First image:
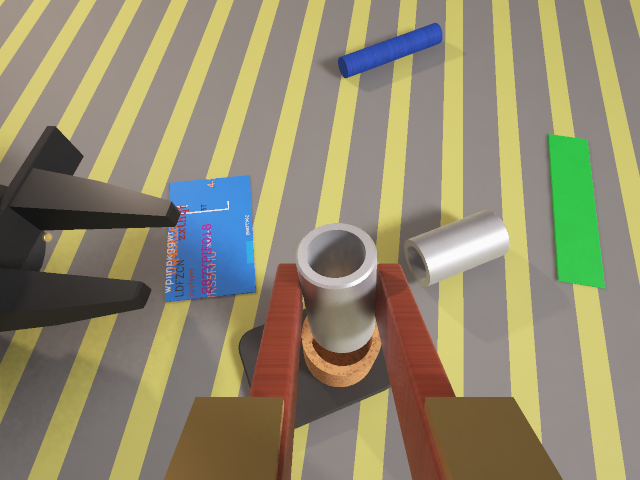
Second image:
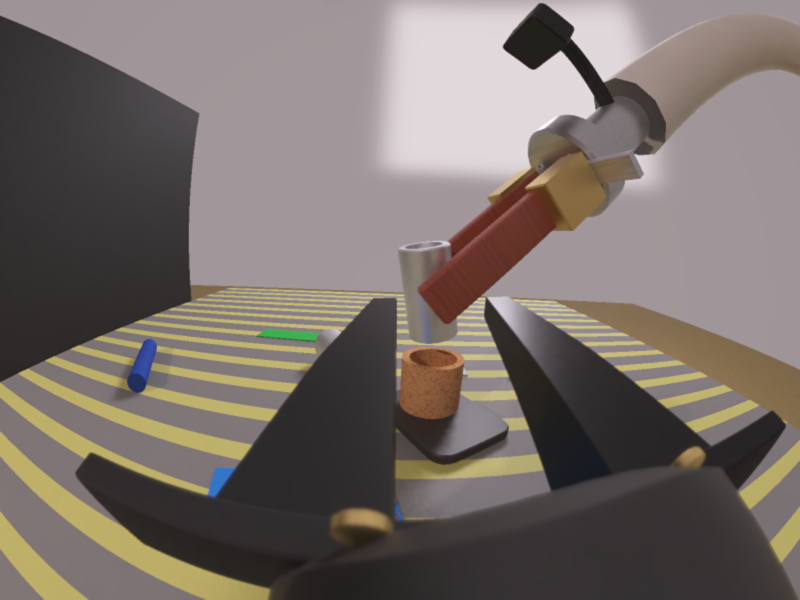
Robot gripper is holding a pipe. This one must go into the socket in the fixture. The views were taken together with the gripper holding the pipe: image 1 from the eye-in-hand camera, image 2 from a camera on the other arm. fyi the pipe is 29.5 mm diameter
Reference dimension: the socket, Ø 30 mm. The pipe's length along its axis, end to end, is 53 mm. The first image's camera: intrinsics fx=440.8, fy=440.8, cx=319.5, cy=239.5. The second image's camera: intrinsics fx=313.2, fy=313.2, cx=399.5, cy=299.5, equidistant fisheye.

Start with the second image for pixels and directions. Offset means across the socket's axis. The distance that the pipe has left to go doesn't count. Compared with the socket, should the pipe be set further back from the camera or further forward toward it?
Further back

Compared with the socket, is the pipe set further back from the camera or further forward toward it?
Further forward

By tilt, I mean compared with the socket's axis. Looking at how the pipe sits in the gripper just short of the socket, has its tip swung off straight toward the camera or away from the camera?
Its tip has swung 7.7° away from the camera.

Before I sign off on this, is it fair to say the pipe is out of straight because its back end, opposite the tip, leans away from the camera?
No
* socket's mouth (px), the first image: [341, 334]
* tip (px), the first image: [342, 322]
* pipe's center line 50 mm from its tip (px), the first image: [336, 257]
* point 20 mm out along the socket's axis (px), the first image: [343, 322]
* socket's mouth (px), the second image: [433, 357]
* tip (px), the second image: [433, 332]
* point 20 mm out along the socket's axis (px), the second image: [435, 326]
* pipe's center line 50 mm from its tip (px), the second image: [424, 250]
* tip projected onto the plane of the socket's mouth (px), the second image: [431, 357]
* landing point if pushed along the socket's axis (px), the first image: [340, 332]
